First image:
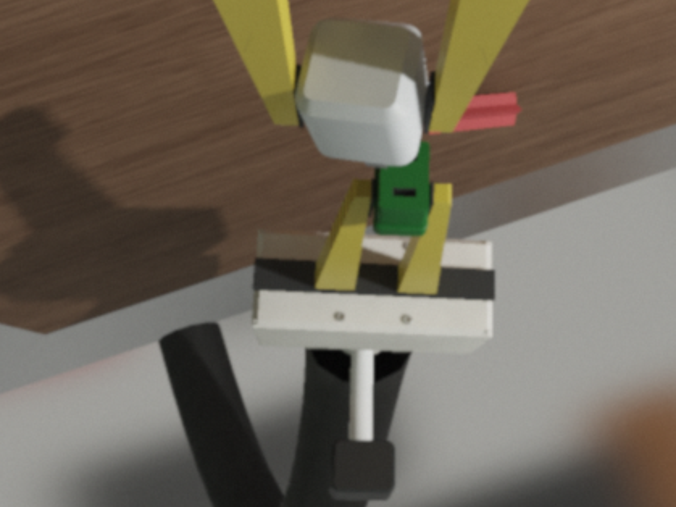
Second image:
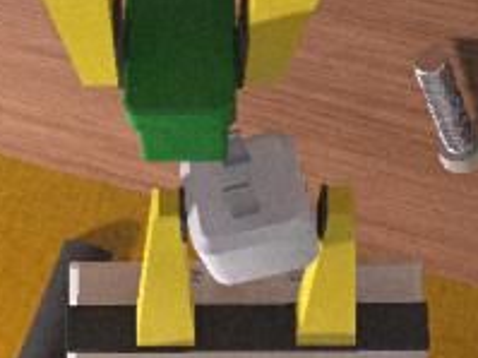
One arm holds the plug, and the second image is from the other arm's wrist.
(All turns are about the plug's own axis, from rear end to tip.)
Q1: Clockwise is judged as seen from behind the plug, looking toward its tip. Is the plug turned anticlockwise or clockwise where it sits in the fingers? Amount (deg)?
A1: Clockwise, 10 degrees
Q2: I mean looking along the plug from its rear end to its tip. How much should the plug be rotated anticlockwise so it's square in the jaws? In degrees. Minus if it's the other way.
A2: 10
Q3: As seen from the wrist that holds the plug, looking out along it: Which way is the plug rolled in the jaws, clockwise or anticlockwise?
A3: Clockwise
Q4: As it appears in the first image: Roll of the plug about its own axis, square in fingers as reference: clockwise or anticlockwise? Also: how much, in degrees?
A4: Clockwise, 10 degrees
